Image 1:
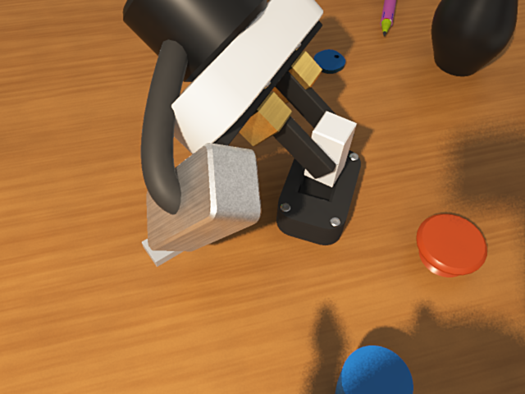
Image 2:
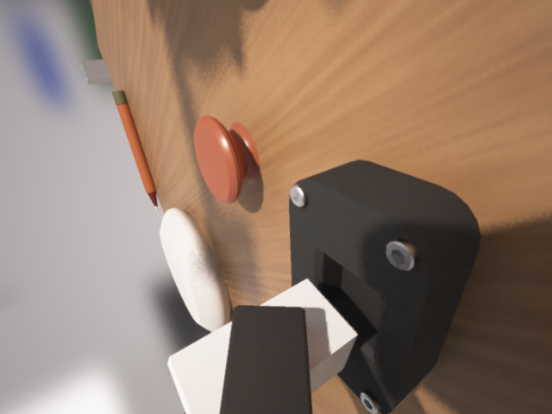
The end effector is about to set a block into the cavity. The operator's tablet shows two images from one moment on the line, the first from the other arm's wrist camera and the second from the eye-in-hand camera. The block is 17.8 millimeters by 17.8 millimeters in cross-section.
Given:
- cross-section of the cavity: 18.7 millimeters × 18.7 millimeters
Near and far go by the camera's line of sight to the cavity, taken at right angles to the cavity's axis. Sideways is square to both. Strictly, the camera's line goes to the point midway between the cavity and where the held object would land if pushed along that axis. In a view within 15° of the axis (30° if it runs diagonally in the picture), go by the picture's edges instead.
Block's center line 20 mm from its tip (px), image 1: x=329, y=148
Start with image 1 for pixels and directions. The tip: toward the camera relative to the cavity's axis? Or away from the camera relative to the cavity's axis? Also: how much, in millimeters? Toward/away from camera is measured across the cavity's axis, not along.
6.6 mm away
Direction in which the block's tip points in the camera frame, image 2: [0.83, -0.33, 0.45]
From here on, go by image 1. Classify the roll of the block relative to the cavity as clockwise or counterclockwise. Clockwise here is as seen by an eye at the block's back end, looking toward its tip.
Clockwise
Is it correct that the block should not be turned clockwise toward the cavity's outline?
Yes
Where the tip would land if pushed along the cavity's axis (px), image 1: x=323, y=174
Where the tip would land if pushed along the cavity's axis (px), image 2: x=336, y=315
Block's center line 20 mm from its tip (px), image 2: x=262, y=366
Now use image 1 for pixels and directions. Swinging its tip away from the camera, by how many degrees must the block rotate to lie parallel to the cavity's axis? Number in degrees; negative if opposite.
0.8
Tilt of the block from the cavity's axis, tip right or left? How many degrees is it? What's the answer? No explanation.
1.1° left
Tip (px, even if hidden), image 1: x=324, y=171
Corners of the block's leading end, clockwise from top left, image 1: x=317, y=156, x=342, y=167, x=331, y=186, x=305, y=175
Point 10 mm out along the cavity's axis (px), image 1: x=319, y=172
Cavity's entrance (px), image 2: x=343, y=302
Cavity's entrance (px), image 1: x=317, y=182
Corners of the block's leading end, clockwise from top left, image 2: x=310, y=281, x=356, y=331, x=343, y=363, x=305, y=314
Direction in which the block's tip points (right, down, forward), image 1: [-0.06, 0.58, 0.81]
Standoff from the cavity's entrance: 3.3 mm
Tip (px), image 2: x=327, y=322
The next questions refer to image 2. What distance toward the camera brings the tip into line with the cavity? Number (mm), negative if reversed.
6.8
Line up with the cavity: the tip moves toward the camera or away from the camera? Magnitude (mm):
6.8 mm toward
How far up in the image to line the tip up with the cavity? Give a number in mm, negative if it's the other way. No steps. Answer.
1.7
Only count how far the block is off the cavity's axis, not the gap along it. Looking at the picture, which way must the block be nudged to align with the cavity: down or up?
Up
